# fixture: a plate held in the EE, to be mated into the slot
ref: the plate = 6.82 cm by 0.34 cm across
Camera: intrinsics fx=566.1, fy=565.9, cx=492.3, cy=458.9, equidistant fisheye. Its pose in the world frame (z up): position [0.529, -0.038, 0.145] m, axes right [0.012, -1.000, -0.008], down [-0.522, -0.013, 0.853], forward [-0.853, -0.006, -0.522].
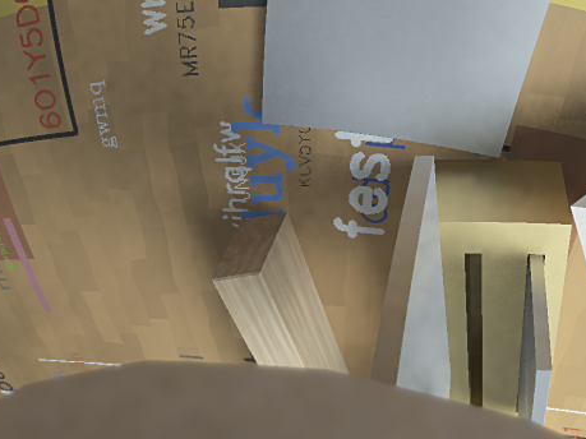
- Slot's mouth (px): (474, 343)
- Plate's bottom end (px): (435, 284)
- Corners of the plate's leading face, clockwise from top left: (415, 155), (433, 155), (450, 374), (438, 374)
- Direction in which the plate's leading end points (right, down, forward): [0.02, -0.88, 0.47]
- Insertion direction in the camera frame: [0.01, -0.85, 0.52]
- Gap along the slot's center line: 20.6 mm
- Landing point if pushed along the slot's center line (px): (442, 231)

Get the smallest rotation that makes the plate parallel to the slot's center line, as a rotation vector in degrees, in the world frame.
[1, 4, 0]

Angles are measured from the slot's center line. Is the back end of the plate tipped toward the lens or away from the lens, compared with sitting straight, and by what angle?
Away from the lens, 4°

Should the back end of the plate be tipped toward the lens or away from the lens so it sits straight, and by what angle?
Toward the lens, 4°

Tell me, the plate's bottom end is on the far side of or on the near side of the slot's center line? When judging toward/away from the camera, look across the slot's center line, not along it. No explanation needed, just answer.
Near side

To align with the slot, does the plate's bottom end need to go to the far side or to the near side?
Far side

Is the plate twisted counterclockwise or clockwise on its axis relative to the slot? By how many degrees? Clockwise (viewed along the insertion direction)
0 degrees

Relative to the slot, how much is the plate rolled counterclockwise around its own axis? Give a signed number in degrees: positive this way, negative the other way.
0

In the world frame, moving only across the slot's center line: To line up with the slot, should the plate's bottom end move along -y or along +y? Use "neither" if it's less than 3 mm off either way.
-y

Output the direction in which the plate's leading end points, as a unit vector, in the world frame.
[0.06, -0.01, -1.00]

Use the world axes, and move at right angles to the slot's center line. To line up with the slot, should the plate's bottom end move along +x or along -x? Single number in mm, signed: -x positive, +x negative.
41.6
